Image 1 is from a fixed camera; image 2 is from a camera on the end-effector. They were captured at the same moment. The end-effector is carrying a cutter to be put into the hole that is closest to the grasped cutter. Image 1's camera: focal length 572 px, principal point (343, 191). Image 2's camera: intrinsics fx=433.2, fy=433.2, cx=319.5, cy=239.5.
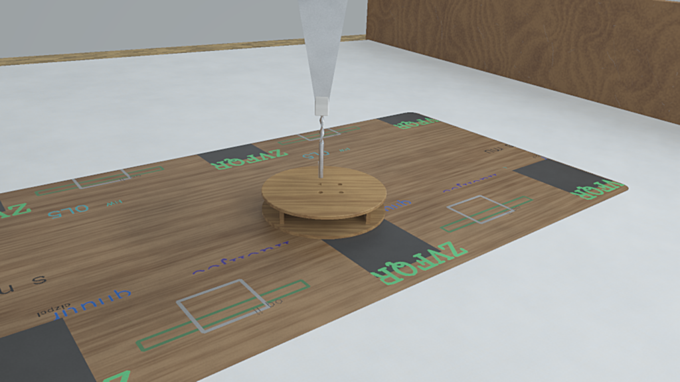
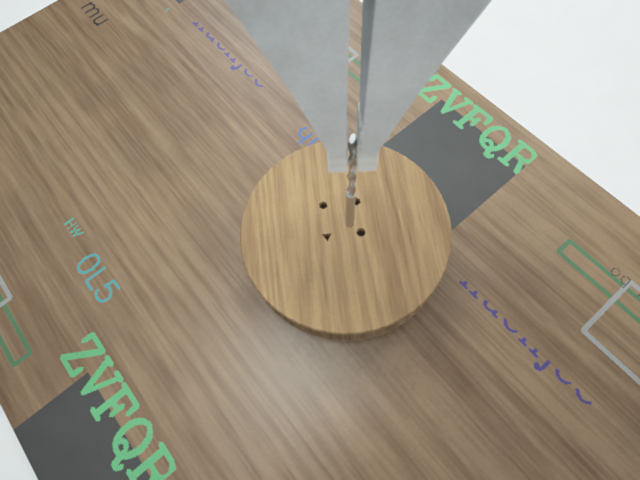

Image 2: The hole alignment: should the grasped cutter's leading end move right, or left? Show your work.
Lower end at (349, 224), hole at (361, 232)
Gap along the axis ≈ 9.8 mm
Pushed straight in, it lands at (349, 233)
Its miss has a component of 11.4 px left
Scale that way ≈ 2.24 px/mm
Offset = 11.4 / 2.24 = 5.1 mm
Answer: Right

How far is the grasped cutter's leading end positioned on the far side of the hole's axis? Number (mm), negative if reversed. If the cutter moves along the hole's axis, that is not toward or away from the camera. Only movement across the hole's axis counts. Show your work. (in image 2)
Image 2: lower end at (349, 224), hole at (361, 232)
Image 1: lower end at (320, 177), hole at (320, 192)
Let g be the gap along the axis, d the offset away from image 2's camera, and s the offset to the right in image 2
s ≈ -5.1 mm
In image 2 it looks 3.0 mm out along the axis: 0.4 g + 0.92 d + 0.03 s = 3.0
In image 1 it looks 11.0 mm out along the axis: 0.91 g - 0.06 d - 0.4 s = 11.0
Solving: g = 9.8 mm, d = -0.8 mm
Answer: -0.8
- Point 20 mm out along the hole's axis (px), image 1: (320, 167)
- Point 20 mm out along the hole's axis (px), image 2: (362, 212)
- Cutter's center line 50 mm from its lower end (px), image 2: (351, 160)
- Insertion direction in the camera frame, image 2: [0.05, 0.38, 0.92]
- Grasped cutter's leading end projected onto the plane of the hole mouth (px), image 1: (320, 189)

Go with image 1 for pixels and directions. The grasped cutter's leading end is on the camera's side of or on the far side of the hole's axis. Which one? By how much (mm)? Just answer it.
Far side, 5.1 mm

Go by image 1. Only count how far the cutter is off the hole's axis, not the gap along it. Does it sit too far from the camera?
Yes.
